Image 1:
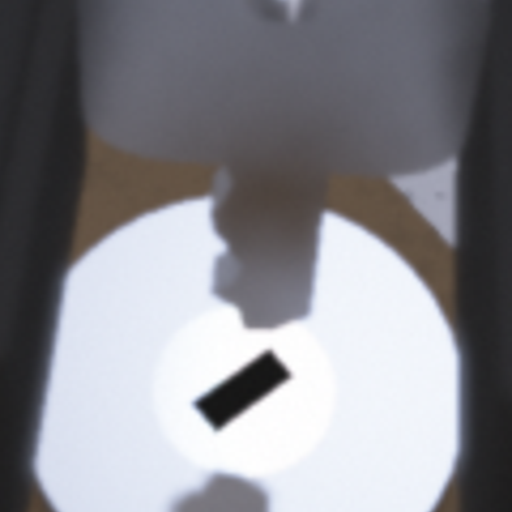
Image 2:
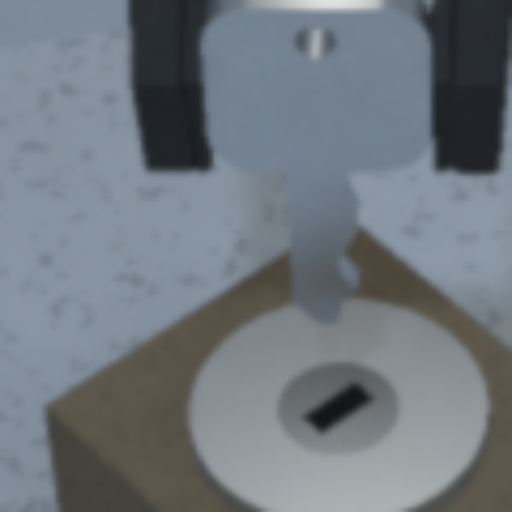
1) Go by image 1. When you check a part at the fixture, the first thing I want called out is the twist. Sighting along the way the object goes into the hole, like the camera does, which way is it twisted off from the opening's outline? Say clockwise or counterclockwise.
clockwise
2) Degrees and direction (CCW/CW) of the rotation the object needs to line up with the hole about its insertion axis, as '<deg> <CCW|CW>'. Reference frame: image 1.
42 CCW
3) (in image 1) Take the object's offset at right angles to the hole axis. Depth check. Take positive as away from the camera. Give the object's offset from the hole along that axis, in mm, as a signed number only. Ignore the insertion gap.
-0.8
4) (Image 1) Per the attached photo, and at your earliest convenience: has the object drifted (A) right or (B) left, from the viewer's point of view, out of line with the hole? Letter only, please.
A
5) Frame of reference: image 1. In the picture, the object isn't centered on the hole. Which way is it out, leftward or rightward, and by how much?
Rightward, 0.6 mm
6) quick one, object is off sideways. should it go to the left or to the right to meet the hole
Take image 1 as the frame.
to the left
